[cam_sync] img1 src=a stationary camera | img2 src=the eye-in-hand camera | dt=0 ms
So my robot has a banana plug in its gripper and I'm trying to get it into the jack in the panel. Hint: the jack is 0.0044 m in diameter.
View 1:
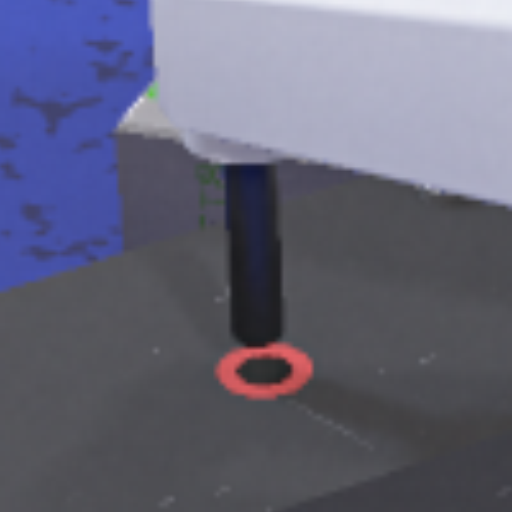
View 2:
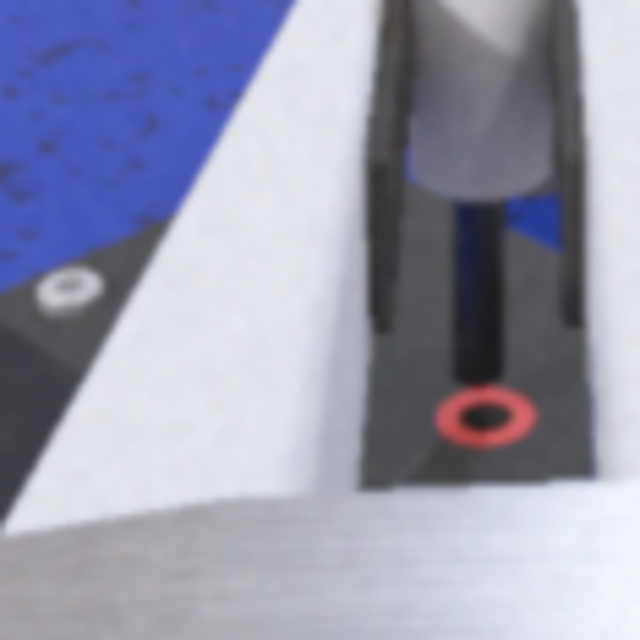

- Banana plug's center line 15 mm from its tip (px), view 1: (250,166)
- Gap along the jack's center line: 3 mm
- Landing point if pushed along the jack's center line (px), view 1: (260,373)
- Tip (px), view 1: (258,339)
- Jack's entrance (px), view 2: (485,417)
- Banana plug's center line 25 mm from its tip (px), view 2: (481,78)
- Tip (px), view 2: (477,380)

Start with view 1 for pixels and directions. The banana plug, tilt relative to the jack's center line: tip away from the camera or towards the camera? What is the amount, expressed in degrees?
Towards, 1°

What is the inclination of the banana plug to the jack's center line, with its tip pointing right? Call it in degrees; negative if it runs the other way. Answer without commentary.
-1
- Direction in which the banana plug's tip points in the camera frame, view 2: [-0.05, 0.93, 0.36]
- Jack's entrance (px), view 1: (264,370)
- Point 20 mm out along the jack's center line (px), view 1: (252,144)
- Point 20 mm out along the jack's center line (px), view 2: (481,180)
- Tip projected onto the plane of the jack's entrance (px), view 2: (478,415)
